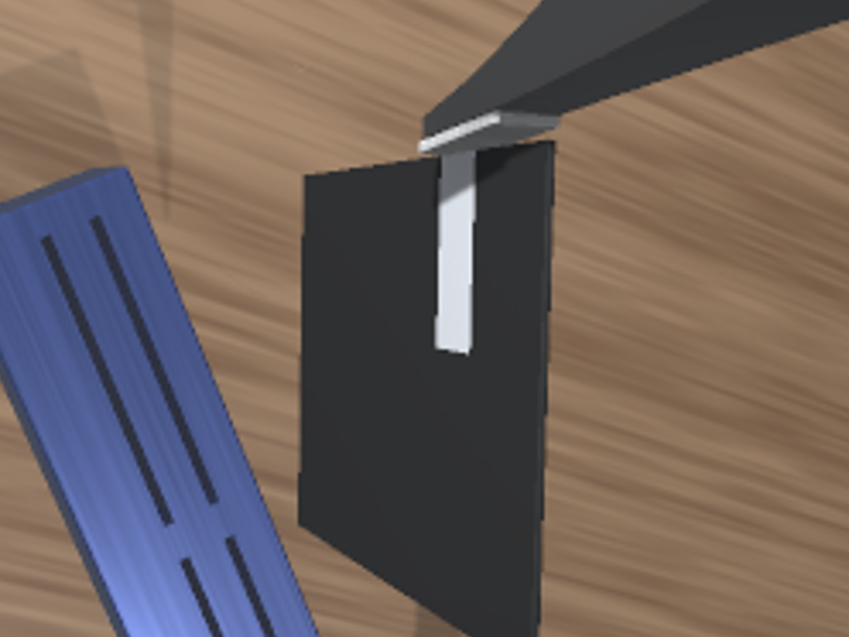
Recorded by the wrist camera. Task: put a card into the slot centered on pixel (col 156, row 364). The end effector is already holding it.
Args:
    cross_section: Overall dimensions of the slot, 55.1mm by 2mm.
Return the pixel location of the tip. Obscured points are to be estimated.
[302, 352]
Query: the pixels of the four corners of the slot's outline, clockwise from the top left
[89, 221], [100, 217], [218, 499], [208, 504]
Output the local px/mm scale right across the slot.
5.7
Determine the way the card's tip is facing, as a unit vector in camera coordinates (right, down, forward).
[-0.36, -0.11, 0.93]
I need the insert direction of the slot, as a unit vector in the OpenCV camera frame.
[-0.38, -0.15, 0.91]
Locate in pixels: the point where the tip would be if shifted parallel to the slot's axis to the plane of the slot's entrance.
[240, 329]
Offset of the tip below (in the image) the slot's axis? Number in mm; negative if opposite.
-6
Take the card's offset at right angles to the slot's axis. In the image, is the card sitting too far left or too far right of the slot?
Right
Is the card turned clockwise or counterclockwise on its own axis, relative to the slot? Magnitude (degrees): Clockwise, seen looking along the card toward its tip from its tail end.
23.2 degrees clockwise
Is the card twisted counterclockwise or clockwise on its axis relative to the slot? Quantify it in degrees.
23.2 degrees clockwise
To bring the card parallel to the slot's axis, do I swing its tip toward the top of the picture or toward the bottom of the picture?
up
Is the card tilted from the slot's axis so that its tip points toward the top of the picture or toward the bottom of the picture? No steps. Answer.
down
